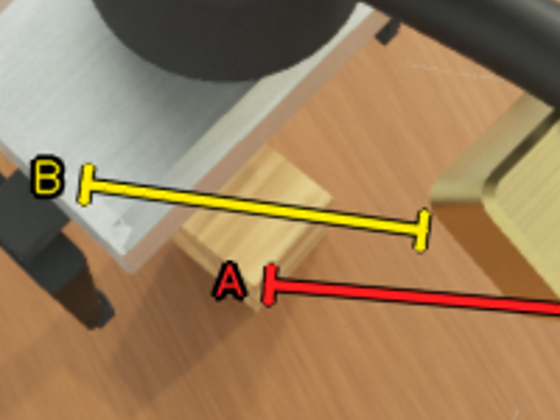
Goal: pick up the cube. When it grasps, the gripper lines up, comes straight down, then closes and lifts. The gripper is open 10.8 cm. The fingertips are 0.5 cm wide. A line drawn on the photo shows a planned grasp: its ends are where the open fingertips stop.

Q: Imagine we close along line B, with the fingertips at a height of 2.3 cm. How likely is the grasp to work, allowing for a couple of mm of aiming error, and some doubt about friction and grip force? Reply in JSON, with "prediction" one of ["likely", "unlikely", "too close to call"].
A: {"prediction": "likely"}
